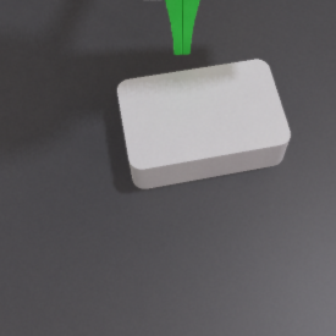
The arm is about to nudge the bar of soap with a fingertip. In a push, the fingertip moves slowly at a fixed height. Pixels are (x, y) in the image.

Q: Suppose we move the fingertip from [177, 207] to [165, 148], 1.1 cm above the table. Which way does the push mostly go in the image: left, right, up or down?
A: up

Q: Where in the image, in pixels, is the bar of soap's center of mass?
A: [201, 122]

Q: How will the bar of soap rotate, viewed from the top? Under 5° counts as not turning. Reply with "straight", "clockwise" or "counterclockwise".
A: clockwise
